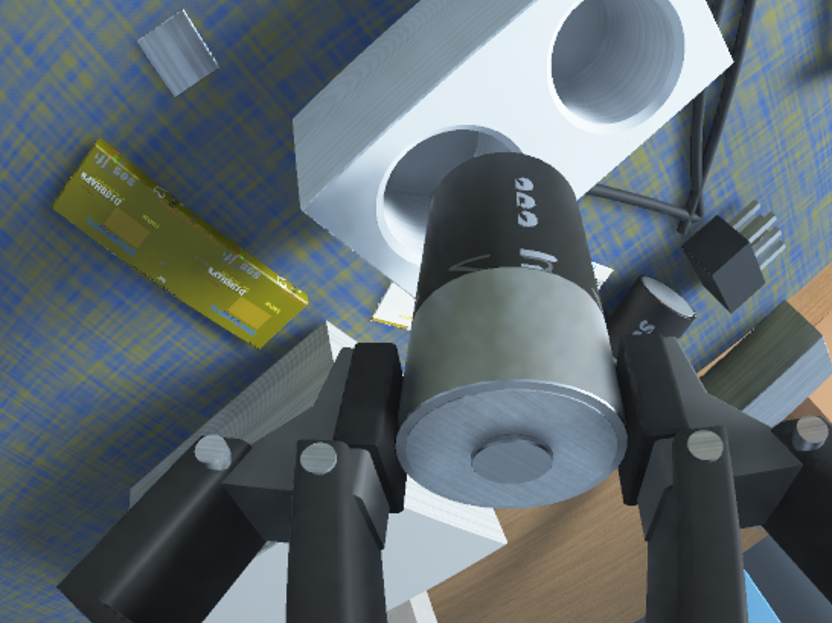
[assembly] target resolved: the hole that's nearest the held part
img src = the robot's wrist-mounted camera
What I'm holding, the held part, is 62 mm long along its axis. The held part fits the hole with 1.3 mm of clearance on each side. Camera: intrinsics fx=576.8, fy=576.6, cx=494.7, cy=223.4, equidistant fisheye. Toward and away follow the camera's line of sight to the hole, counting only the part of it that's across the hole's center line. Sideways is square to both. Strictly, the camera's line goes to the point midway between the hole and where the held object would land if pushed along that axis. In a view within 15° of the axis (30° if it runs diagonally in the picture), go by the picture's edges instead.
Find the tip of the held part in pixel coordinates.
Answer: (504, 218)

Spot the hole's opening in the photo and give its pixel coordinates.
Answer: (457, 201)

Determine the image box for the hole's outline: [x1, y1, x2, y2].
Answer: [384, 133, 525, 262]

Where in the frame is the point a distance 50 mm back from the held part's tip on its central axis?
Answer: (510, 397)

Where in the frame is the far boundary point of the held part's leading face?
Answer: (534, 270)

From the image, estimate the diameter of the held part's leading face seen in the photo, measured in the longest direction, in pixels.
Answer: 149 px

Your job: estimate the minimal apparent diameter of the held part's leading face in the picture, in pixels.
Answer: 124 px

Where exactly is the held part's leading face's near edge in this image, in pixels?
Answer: (470, 158)

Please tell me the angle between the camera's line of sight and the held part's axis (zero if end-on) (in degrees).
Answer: 33°

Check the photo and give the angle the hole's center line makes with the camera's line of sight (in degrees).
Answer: 33°

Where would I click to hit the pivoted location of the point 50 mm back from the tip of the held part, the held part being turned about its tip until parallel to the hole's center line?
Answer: (615, 376)

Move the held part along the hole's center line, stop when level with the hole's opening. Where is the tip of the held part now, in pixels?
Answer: (482, 186)

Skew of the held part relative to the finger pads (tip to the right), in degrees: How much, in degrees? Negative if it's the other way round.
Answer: 0

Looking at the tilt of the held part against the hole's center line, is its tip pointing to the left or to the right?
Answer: right
